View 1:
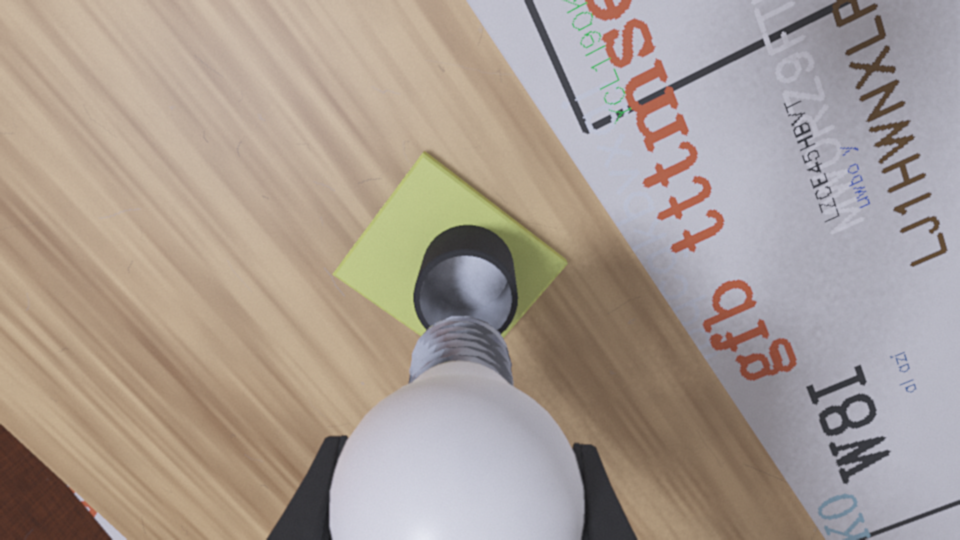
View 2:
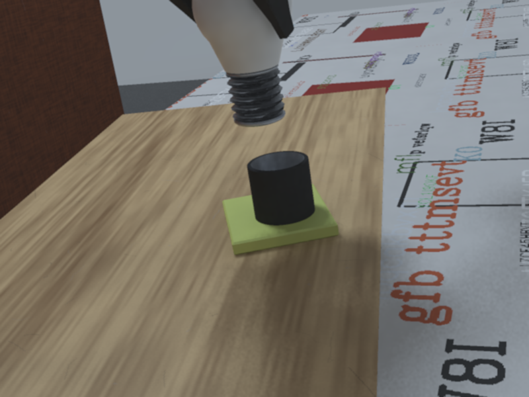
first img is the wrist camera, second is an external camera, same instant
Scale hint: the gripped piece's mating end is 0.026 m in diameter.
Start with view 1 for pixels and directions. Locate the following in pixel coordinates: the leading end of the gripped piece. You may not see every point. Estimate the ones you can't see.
(461, 358)
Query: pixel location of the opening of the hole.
(465, 299)
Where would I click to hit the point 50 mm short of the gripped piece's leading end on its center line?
(458, 483)
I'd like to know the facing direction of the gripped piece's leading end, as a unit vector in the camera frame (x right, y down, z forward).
[-0.01, -0.34, 0.94]
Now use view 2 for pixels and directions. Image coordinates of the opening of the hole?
(277, 160)
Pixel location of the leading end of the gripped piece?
(259, 118)
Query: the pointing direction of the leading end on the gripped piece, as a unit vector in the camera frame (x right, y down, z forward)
[0.14, 0.91, 0.39]
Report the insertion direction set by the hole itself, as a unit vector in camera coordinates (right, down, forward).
[0.14, 0.92, 0.36]
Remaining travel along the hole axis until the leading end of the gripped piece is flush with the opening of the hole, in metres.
0.0240 m
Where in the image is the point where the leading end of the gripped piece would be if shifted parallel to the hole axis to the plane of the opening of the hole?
(266, 165)
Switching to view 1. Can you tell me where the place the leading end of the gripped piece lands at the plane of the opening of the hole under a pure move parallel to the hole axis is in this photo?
(464, 322)
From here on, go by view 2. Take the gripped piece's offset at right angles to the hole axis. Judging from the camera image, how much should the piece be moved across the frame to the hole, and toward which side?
5.5 mm toward the right
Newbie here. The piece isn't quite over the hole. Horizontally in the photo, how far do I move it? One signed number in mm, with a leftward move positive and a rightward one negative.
-5.5 mm
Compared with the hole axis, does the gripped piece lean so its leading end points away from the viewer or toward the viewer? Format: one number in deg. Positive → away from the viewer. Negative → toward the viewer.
+2
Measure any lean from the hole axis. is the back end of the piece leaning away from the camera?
no
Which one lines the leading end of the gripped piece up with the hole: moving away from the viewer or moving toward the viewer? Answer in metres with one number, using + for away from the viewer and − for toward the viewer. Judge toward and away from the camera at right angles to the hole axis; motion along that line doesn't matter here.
+0.0047
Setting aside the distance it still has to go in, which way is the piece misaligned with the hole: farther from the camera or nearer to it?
Nearer
